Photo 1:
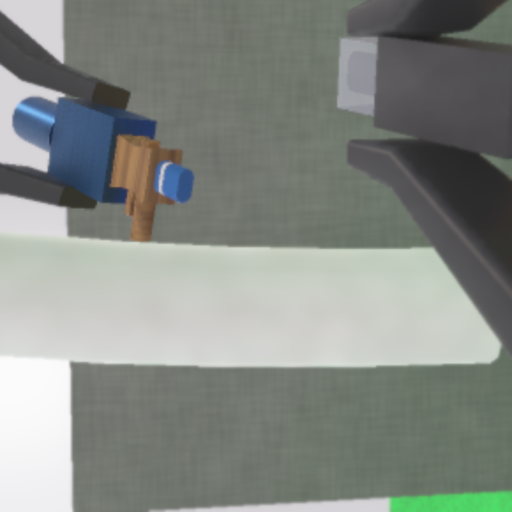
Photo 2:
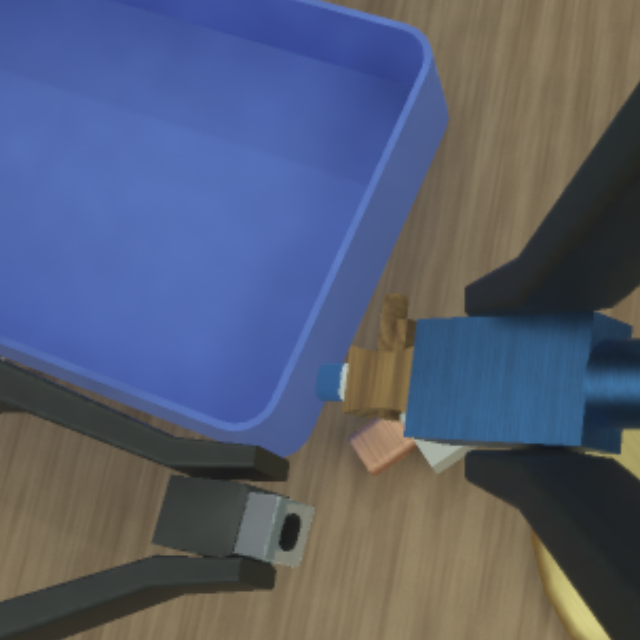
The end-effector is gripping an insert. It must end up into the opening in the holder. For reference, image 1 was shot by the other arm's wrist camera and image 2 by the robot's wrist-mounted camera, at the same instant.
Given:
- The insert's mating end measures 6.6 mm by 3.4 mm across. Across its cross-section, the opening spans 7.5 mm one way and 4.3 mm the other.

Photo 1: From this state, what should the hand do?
Swing the insert's rear end 4° toward the camera, pivoting on its tip. Roll it 9° clockwise, as seen from its rear end. Move the insert 29.0 mm up in the image and 11.3 mm away from the camera. Then slide it straight in.

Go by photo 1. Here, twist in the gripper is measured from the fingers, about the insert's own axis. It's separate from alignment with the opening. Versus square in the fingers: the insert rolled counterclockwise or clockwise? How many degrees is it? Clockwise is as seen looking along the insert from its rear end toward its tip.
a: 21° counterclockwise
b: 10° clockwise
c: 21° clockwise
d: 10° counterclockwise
b

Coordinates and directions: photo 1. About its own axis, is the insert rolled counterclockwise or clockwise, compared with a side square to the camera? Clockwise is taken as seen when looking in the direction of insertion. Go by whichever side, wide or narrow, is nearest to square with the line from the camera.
Clockwise
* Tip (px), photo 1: (185, 186)
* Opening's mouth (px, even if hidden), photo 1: (356, 71)
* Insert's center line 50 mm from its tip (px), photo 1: (83, 141)
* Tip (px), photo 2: (323, 382)
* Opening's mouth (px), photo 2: (290, 532)
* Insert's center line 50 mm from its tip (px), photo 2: (564, 383)
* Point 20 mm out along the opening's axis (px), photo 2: (355, 542)
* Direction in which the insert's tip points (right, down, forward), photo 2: [-0.75, -0.01, 0.66]
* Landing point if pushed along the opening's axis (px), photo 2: (241, 382)
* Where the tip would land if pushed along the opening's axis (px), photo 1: (264, 218)
